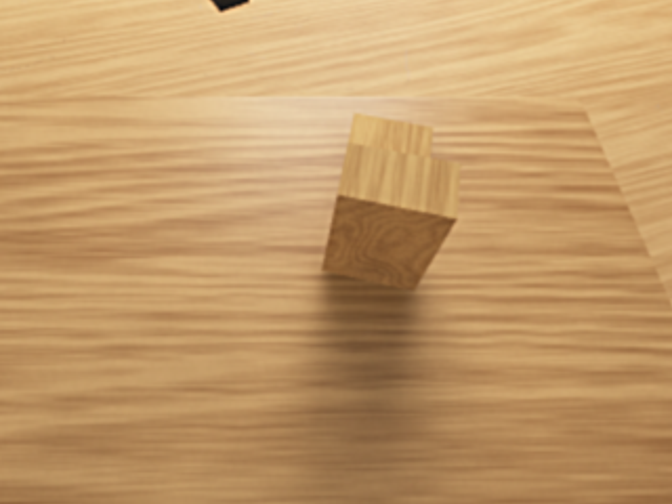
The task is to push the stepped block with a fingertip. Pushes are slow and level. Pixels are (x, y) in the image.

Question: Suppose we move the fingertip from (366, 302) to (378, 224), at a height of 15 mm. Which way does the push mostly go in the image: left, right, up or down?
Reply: up

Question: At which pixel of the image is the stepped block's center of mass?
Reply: (384, 208)

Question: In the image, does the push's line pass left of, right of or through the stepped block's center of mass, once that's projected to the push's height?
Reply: Through it

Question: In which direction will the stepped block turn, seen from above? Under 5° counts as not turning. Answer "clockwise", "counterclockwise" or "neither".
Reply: neither
